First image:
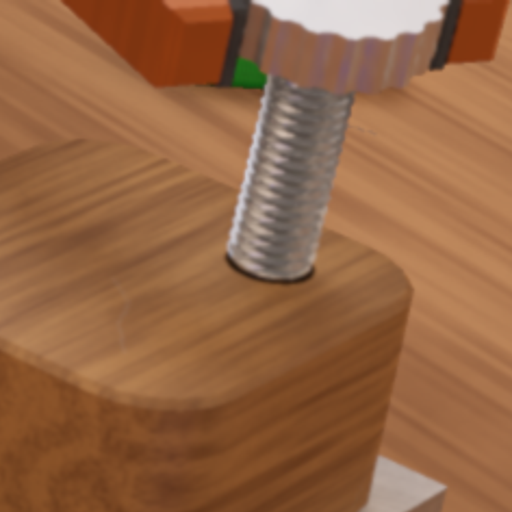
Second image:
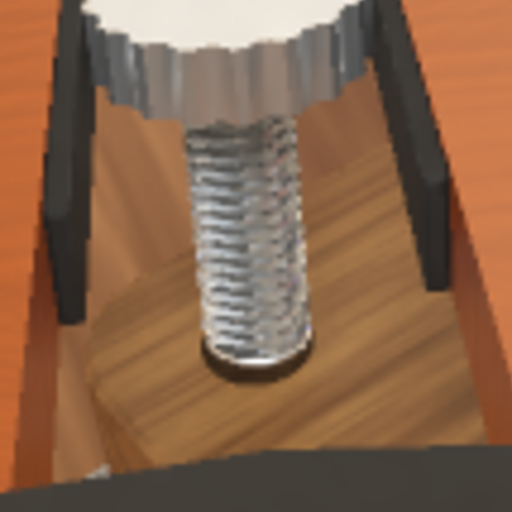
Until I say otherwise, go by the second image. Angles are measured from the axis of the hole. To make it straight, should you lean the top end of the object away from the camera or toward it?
toward
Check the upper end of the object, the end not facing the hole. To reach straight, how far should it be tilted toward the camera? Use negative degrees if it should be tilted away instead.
9°
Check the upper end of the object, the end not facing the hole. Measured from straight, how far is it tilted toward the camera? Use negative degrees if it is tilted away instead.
-9°
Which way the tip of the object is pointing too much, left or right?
It points too much to the left.
